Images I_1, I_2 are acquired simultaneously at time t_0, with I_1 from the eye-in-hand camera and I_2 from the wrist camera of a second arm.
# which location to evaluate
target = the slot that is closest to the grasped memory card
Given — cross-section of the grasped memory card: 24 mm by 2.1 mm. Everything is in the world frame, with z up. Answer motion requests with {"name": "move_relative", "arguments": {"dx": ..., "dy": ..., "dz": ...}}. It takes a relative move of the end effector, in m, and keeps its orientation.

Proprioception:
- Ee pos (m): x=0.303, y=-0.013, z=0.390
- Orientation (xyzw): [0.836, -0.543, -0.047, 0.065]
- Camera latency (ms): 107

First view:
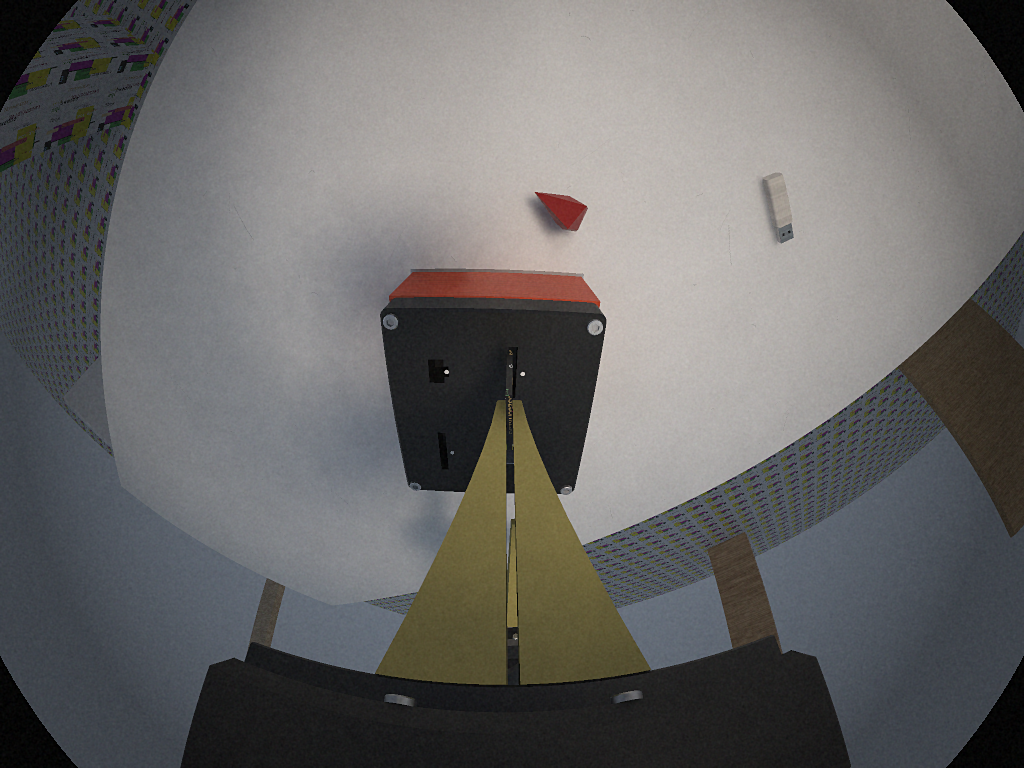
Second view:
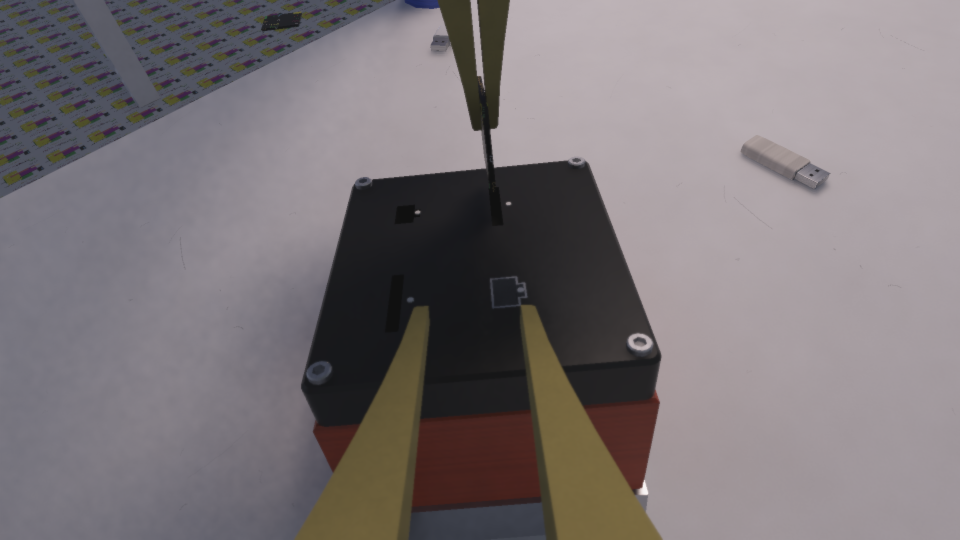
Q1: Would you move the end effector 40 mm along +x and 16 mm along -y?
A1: {"name": "move_relative", "arguments": {"dx": 0.040, "dy": -0.016, "dz": 0.000}}
